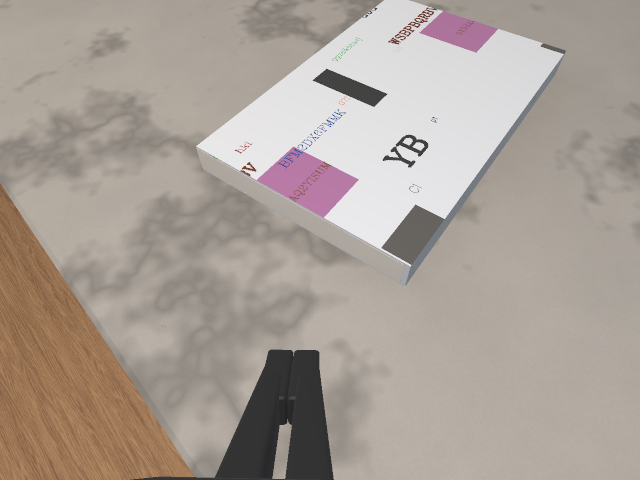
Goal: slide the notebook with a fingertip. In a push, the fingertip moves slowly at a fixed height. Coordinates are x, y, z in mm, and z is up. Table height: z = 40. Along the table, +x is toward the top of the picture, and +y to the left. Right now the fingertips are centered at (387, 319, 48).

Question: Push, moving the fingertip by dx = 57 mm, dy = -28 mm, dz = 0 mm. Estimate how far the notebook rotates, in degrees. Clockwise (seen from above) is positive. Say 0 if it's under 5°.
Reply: 0

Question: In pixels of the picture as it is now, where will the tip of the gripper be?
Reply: (376, 210)

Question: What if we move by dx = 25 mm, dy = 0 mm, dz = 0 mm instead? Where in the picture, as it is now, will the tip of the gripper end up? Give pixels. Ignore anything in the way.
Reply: (296, 286)
